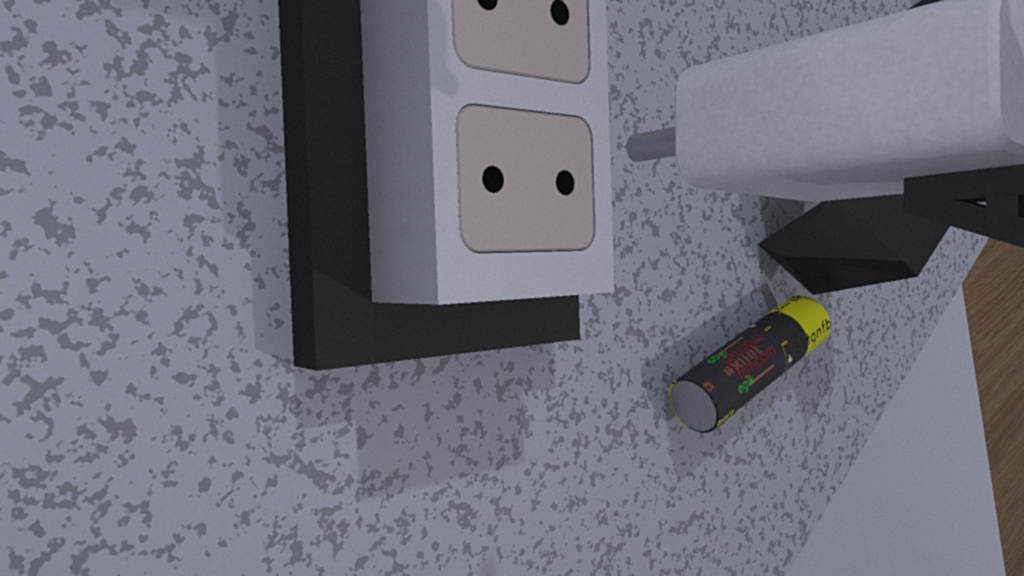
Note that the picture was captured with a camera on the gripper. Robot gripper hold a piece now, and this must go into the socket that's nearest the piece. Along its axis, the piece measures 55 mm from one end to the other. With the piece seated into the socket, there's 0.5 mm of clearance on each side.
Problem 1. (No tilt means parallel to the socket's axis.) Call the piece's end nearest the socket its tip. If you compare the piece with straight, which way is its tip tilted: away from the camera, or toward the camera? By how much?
Toward the camera, 3 degrees
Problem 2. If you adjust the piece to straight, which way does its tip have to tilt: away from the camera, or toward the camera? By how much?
Away from the camera, 3 degrees
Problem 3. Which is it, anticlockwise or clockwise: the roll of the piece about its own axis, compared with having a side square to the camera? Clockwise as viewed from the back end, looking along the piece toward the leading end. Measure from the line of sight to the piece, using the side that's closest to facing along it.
clockwise
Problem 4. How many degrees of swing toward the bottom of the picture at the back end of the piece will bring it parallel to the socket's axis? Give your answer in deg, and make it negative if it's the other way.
0
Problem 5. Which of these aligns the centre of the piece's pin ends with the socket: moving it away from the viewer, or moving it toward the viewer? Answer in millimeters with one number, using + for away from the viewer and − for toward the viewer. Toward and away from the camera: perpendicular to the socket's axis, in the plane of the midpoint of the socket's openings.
1.2
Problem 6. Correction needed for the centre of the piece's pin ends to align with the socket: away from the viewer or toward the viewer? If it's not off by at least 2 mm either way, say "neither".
neither
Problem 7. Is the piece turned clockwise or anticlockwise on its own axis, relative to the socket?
clockwise
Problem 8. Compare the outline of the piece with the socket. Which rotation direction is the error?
Clockwise
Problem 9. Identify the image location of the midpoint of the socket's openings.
(530, 181)
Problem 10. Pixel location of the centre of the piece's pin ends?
(671, 154)
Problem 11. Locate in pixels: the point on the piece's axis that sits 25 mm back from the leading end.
(813, 131)
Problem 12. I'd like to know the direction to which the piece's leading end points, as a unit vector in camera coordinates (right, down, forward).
[-0.65, 0.01, 0.76]
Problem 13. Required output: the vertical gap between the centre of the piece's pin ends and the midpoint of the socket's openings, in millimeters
37.9
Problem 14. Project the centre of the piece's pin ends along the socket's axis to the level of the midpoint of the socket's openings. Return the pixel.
(525, 178)
